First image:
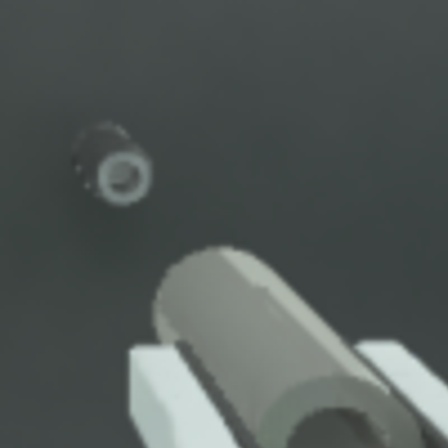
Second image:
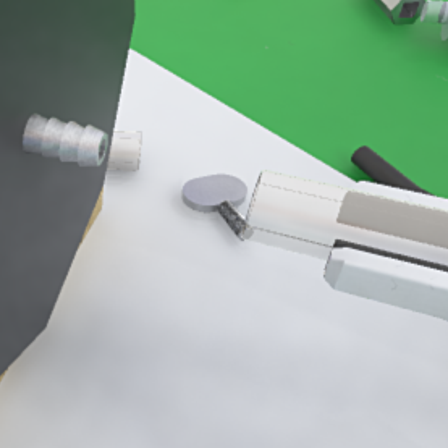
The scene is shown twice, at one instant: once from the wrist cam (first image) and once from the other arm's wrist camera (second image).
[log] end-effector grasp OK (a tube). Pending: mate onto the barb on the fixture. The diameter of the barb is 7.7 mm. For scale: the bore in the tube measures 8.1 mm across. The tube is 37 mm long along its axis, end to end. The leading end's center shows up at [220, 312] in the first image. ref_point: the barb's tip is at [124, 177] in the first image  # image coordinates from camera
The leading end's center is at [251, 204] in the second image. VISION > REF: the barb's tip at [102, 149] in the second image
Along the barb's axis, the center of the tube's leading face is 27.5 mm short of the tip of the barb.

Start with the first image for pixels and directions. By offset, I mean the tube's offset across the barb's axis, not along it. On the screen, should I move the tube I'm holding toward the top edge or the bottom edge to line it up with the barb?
top
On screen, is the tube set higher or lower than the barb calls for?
lower
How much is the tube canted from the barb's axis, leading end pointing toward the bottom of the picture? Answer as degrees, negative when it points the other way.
0.0
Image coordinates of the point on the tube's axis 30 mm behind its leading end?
[311, 425]
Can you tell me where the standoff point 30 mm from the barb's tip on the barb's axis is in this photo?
[183, 245]
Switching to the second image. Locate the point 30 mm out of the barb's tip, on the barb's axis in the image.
[270, 186]
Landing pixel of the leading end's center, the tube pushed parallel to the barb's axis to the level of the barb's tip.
[107, 170]
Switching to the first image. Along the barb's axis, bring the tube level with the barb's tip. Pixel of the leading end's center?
[159, 240]
